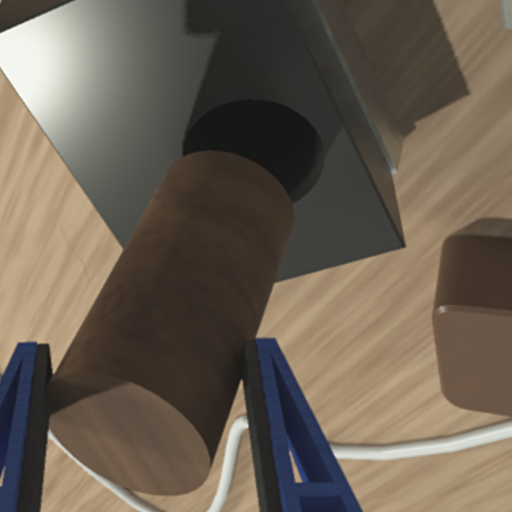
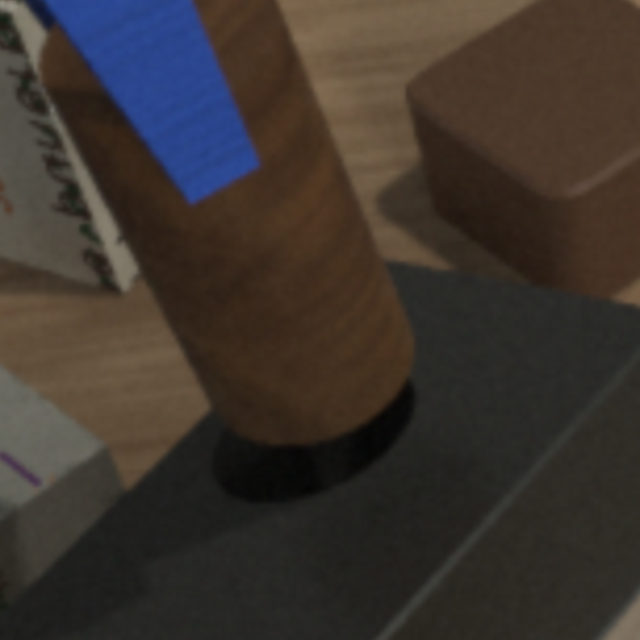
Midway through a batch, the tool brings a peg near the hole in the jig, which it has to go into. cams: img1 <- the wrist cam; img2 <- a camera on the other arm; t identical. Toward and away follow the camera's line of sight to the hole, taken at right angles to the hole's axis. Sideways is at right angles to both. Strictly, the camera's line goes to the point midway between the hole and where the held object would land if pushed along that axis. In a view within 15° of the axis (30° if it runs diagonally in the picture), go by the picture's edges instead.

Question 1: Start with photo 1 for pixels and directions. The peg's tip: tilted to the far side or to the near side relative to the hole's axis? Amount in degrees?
2° to the near side

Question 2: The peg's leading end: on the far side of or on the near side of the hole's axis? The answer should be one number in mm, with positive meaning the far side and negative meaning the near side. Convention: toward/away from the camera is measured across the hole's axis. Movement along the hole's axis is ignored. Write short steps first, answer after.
Photo 1: tip at (226, 206), hole at (252, 158)
Photo 2: tip at (310, 363), hole at (313, 429)
Let g be the gap along the axis, d the offset away from photo 1's camera, and s the offset to the right in photo 1
s ≈ -4.5 mm
In photo 1 it looks 9.2 mm out along the axis: 0.6 g + 0.8 d + 0.02 s = 9.2
In photo 2 it looks 7.2 mm out along the axis: 0.84 g + 0.04 d + 0.53 s = 7.2
Solving: g = 11.3 mm, d = 3.2 mm
Answer: 3.2

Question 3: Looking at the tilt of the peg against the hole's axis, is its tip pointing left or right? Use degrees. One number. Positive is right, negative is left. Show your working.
Tip at (226, 206)
50 mm back along its center line: (126, 429)
If it were straight, that would be at (211, 441)
The difference has a component of 86.2 px left
At about 7.19 px/mm, that's 86.2 / 7.19 = 12.0 mm
Its back end leans asin(12.0 / 50) = 14° that way, so its tip points right
Answer: 14
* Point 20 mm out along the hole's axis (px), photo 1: (250, 226)
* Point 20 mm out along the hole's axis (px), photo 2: (243, 304)
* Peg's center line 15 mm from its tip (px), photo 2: (271, 279)
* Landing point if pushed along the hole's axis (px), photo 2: (348, 432)
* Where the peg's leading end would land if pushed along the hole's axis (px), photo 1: (228, 169)

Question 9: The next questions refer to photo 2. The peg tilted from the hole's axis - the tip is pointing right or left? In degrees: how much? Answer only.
3° left

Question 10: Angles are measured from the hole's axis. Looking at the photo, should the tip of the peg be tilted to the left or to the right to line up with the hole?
To the right.

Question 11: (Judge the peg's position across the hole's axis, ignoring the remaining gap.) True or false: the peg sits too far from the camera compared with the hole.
False

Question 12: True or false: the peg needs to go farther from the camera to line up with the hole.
True
